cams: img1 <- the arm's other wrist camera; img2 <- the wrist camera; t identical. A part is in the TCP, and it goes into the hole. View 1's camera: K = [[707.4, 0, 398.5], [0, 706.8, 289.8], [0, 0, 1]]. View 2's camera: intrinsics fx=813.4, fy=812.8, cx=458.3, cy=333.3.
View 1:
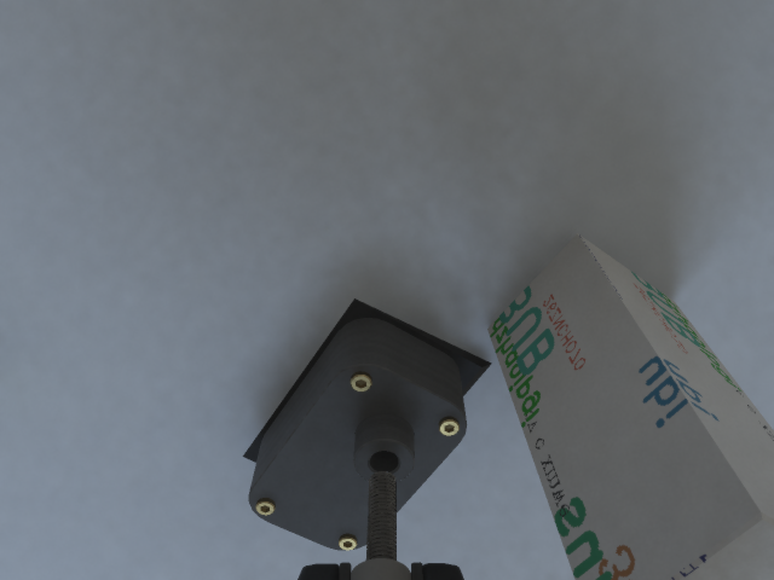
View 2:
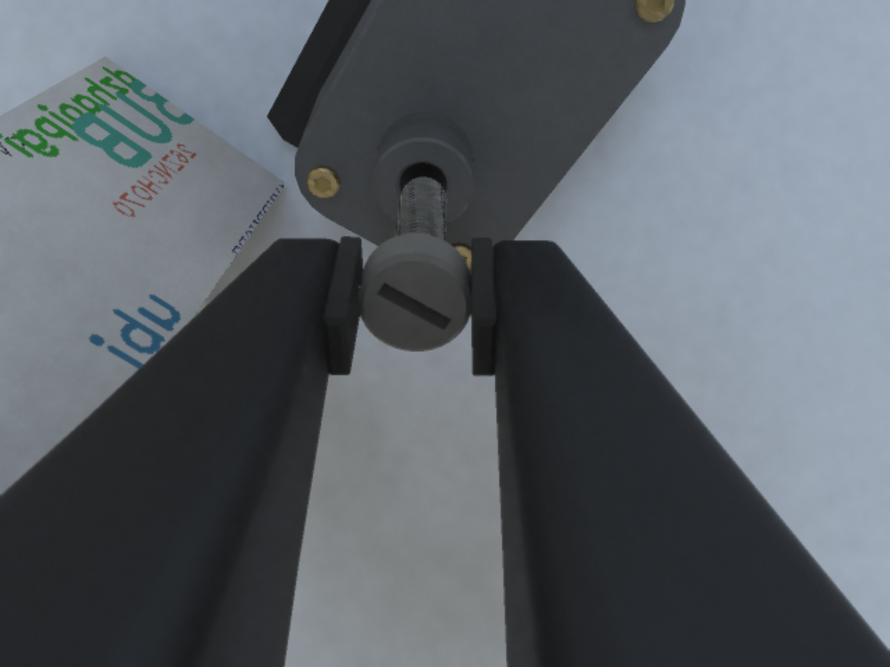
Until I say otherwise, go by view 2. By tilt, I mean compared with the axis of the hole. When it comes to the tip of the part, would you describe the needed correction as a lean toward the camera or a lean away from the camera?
Toward
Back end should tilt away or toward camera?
away
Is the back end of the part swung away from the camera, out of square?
No
